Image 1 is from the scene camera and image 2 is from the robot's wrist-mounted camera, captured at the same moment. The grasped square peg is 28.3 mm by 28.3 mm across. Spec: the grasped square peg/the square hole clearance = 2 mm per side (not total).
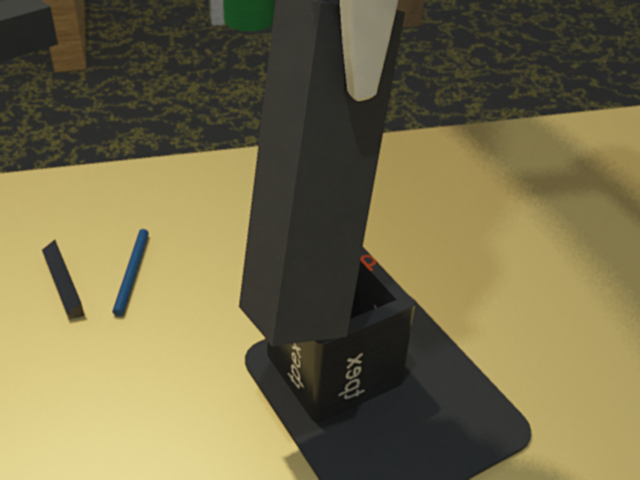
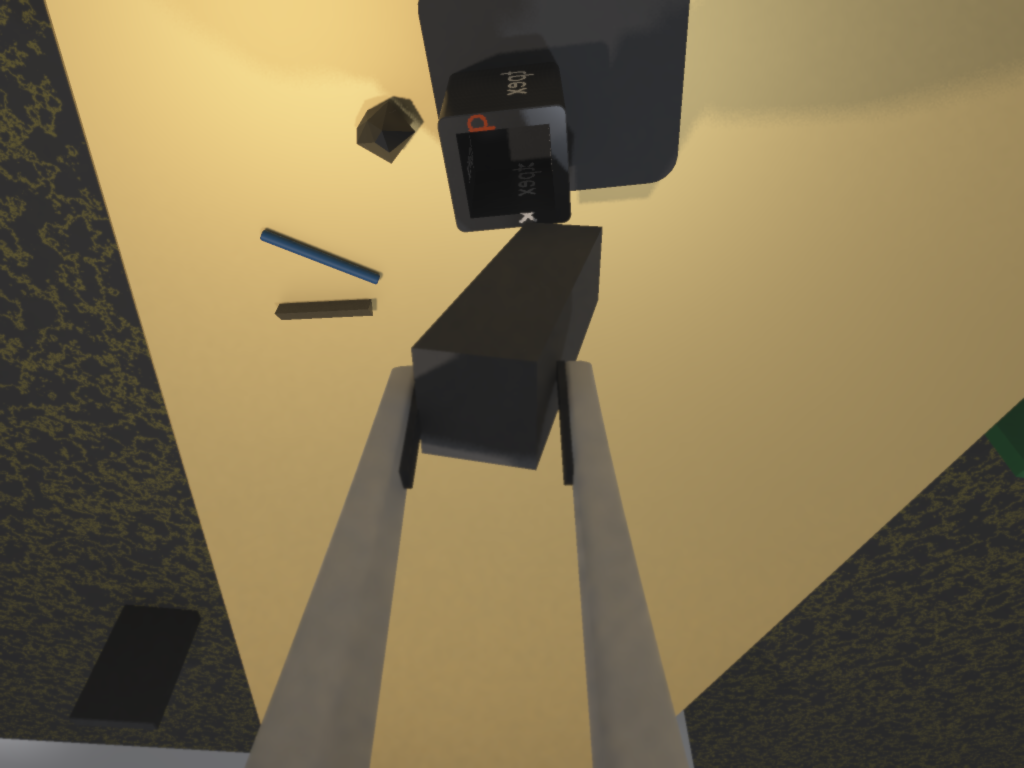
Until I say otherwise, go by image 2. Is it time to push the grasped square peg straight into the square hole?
Not yet. Swing the grasped square peg's rear end 13° right and 15° away from the camera, pivoting on its tip. Turn it 4° counterclockwise, as seen from its rear end. Move the grasped square peg 18.8 mm left and 29.9 mm towards the camera. Then push it straight in.
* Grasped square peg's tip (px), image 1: (291,321)
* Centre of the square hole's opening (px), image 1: (339,288)
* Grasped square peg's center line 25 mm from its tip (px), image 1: (301,255)
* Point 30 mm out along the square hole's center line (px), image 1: (343,228)
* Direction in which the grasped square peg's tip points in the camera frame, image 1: [-0.15, 0.92, 0.36]
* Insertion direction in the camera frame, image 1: [-0.03, 0.76, 0.65]
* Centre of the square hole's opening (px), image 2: (507,173)
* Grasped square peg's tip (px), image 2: (562,261)
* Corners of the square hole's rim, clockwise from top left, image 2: (455,133), (549,123), (555,210), (470,218)
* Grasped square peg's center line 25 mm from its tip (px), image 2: (549,284)
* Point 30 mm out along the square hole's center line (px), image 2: (506,214)
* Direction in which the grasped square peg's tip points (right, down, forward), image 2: [0.25, -0.47, 0.85]
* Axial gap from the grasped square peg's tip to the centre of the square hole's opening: 12.8 mm
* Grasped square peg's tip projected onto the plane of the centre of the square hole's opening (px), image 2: (561,243)
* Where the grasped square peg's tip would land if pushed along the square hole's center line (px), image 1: (291,346)
